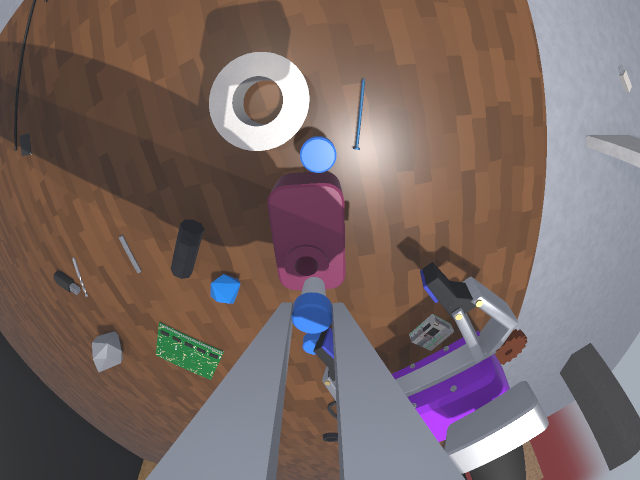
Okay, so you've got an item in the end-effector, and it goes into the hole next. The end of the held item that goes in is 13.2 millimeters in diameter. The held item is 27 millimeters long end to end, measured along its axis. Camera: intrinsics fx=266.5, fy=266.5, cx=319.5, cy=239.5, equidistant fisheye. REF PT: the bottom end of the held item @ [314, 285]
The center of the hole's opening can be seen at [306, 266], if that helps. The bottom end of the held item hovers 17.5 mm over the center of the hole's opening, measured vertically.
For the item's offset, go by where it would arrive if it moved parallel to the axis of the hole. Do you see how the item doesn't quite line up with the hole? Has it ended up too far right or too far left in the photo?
It's ended up too far right.
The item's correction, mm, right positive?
-4.8 mm
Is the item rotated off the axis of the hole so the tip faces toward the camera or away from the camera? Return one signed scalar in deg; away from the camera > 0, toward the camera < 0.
2
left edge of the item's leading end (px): [303, 284]
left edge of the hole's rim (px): [294, 265]
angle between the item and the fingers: 4°
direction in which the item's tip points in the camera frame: [0.02, -0.44, 0.90]
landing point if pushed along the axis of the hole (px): [314, 267]
